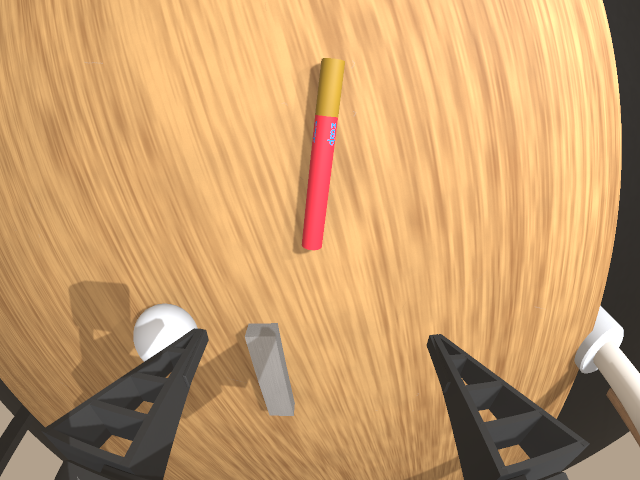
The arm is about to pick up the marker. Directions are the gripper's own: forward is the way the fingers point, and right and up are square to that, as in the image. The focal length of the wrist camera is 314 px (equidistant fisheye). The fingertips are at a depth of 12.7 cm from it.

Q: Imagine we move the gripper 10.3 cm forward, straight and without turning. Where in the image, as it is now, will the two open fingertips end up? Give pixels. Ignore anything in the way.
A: [252, 237] and [387, 240]

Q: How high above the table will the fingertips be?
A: 3.0 cm

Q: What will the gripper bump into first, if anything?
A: Nothing

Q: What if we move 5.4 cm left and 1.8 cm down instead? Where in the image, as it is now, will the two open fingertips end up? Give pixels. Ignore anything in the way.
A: [121, 347] and [304, 368]

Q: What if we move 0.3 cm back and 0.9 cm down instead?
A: [209, 354] and [424, 359]

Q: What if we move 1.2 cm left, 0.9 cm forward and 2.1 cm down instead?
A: [198, 351] and [390, 359]

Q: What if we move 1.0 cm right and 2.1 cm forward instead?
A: [239, 308] and [434, 310]
